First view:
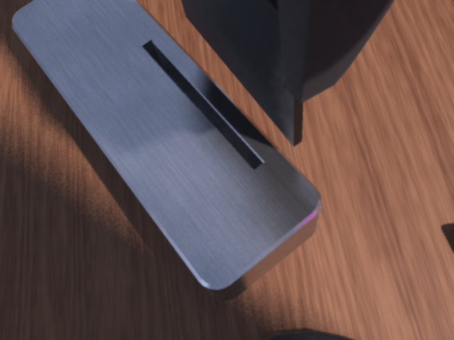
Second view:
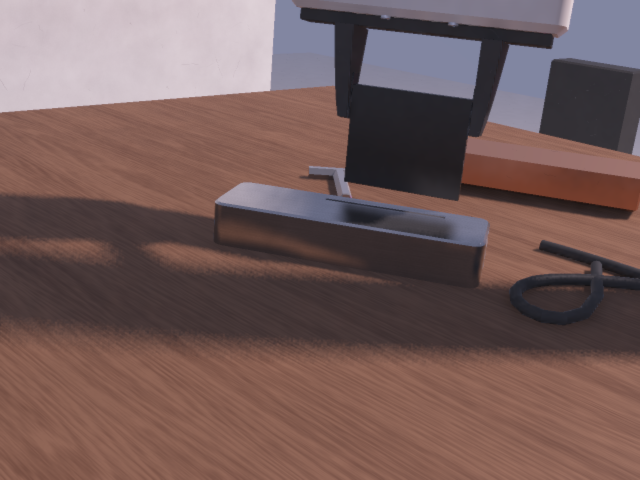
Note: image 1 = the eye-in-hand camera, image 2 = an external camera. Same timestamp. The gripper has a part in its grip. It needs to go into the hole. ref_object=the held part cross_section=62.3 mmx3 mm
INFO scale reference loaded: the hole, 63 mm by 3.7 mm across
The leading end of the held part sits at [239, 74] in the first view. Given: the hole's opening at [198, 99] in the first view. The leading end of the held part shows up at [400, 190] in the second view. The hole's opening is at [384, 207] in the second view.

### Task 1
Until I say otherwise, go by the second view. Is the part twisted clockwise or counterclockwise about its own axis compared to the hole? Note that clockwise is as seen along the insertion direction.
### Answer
clockwise
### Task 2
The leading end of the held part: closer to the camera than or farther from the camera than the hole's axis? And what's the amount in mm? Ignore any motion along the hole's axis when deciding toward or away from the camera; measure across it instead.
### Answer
farther, 13.1 mm
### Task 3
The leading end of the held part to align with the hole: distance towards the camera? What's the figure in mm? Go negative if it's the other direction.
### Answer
+13.1
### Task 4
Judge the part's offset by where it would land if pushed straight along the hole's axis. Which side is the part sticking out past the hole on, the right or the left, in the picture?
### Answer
right
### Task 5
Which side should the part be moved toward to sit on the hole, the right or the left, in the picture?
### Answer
left
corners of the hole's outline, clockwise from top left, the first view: [143, 46], [151, 40], [262, 161], [253, 169]
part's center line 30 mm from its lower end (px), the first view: [227, 9]
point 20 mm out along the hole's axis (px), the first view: [186, 63]
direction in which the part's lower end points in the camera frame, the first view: [0.13, 0.40, 0.91]
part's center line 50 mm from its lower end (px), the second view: [411, 96]
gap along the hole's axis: 6.3 mm
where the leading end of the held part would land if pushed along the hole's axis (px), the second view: [398, 202]
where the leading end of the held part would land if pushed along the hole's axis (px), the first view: [241, 85]
